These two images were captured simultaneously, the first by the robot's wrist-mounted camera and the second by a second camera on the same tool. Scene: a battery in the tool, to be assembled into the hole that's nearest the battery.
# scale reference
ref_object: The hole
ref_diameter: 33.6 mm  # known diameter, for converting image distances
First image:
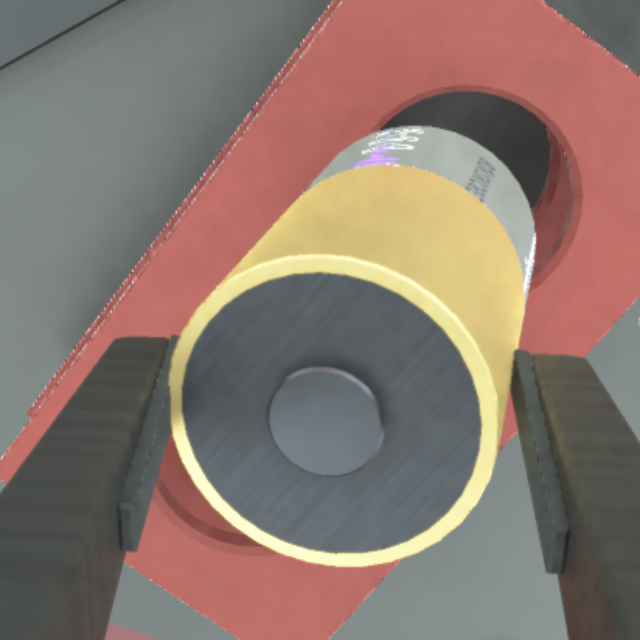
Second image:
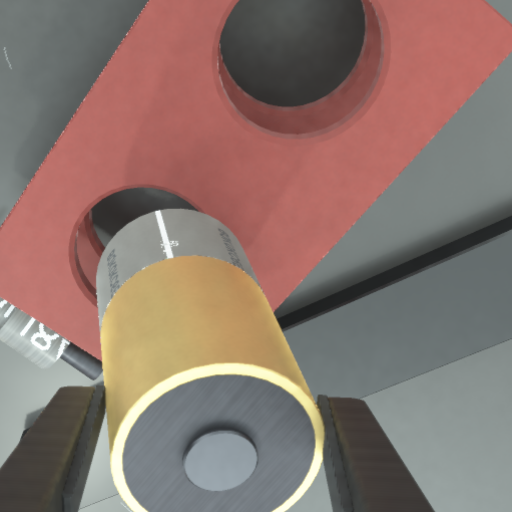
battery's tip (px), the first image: [417, 240]
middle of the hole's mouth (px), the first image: [462, 202]
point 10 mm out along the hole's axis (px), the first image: [467, 220]
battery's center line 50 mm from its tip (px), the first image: [349, 375]
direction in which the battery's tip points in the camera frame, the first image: [0.24, -0.30, 0.92]
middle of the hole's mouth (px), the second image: [144, 258]
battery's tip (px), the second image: [172, 280]
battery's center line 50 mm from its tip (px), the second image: [208, 415]
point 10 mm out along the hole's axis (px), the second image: [140, 277]
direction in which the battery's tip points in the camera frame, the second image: [-0.11, -0.50, 0.86]
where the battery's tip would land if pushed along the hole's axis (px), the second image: [176, 252]
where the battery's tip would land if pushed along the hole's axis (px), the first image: [413, 211]
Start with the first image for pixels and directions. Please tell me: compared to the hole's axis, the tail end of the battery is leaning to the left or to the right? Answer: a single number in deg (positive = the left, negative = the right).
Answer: 10.0
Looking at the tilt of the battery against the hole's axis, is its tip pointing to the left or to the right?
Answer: right
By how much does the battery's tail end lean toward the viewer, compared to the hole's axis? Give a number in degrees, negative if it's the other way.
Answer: 2.5
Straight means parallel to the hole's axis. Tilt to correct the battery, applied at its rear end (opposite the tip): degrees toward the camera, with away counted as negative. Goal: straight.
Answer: -2.5°
